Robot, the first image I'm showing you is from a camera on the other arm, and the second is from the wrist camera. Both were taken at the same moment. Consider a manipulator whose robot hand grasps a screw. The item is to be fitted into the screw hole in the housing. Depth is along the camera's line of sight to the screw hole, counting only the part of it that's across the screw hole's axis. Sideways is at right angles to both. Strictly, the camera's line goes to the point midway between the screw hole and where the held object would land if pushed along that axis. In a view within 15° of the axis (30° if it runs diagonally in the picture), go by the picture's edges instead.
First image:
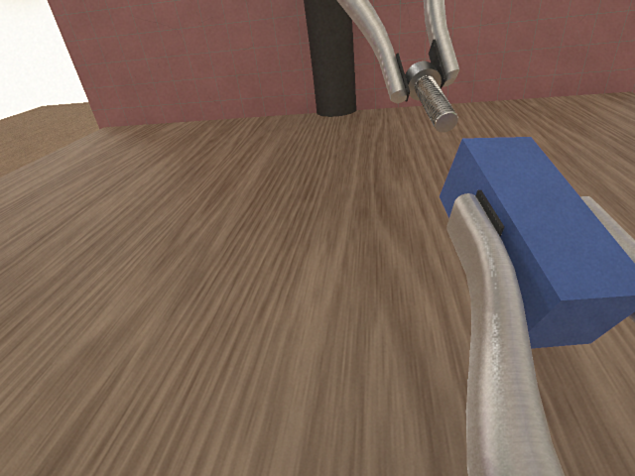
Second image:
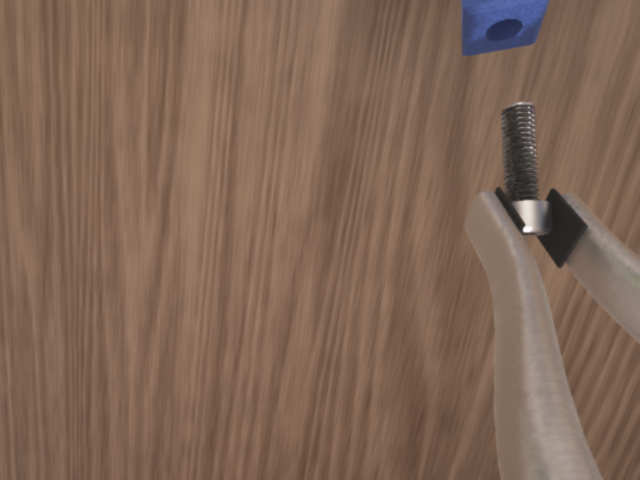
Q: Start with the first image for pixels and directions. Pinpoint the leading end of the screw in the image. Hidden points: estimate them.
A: [446, 122]
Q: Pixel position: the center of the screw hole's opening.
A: [479, 164]
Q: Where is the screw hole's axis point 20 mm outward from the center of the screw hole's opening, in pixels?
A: [455, 125]
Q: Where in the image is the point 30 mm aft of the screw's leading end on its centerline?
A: [420, 78]
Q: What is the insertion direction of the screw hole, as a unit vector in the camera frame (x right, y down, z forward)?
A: [0.10, 0.75, -0.65]
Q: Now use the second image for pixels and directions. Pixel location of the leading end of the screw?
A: [517, 108]
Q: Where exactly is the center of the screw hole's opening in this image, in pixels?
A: [503, 30]
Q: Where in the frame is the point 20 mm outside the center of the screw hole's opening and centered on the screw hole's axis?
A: [506, 103]
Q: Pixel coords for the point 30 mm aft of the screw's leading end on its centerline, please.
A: [522, 225]
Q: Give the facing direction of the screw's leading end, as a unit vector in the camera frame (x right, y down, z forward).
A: [0.02, -0.99, 0.11]
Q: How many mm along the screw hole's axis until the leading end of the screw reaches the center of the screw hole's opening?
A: 21.8 mm
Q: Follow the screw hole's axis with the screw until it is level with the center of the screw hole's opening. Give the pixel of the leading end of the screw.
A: [513, 28]
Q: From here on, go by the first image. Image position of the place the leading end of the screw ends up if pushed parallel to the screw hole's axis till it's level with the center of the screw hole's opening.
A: [471, 164]
